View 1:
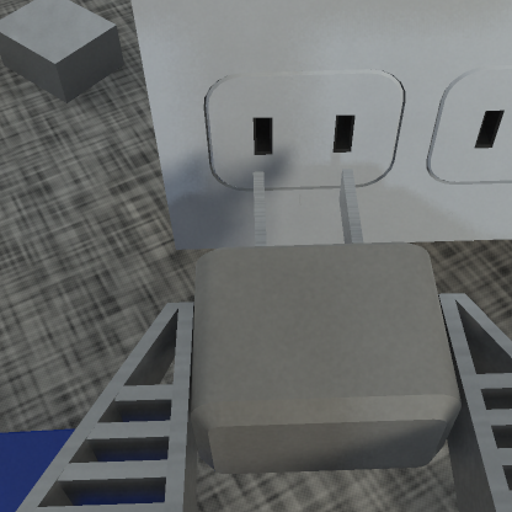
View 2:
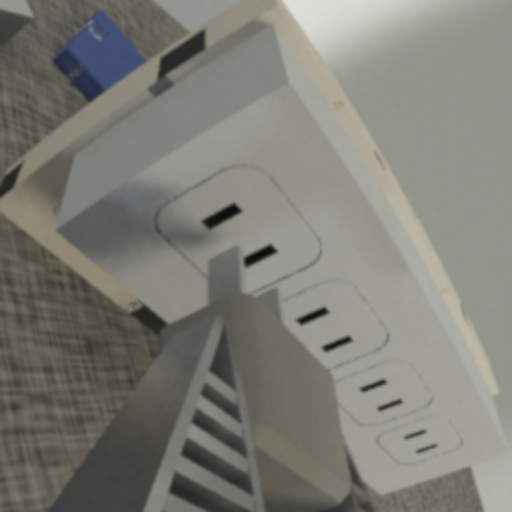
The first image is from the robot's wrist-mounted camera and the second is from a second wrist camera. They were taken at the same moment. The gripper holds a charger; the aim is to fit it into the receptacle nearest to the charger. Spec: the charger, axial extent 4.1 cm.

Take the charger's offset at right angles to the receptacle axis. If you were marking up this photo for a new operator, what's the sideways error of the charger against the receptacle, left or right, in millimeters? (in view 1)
Left, 1 mm
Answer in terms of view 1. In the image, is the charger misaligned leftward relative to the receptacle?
Yes
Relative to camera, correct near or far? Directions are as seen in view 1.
Far
